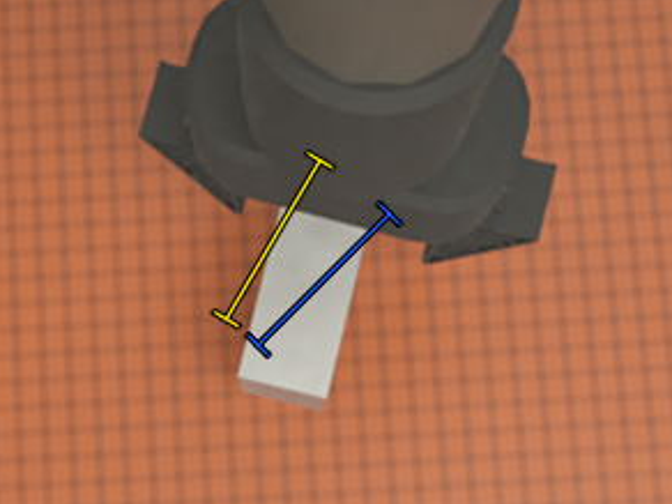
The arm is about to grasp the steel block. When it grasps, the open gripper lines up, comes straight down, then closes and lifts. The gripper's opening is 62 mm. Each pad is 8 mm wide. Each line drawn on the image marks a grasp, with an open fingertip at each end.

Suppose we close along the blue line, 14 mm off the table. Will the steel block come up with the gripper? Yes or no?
No
